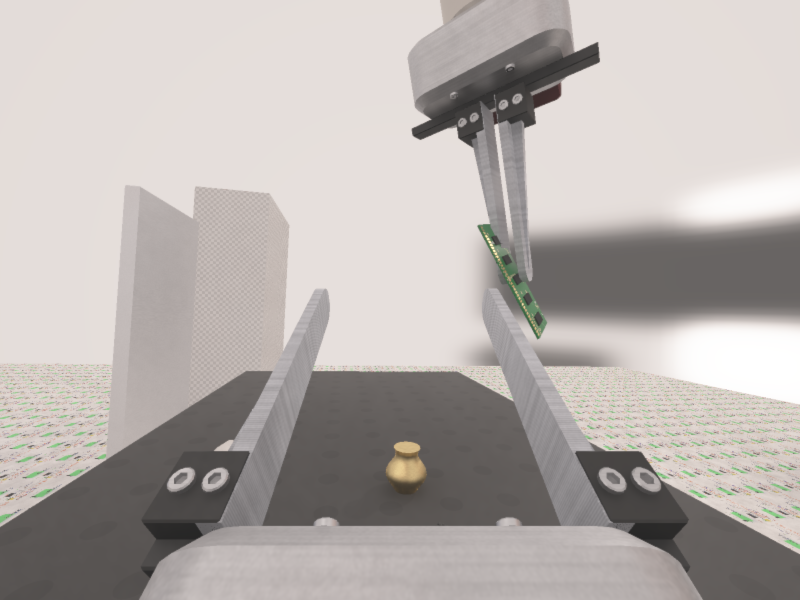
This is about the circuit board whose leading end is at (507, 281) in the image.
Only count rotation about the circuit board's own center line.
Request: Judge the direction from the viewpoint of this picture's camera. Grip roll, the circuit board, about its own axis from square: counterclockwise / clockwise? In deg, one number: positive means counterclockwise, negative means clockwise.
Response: 19
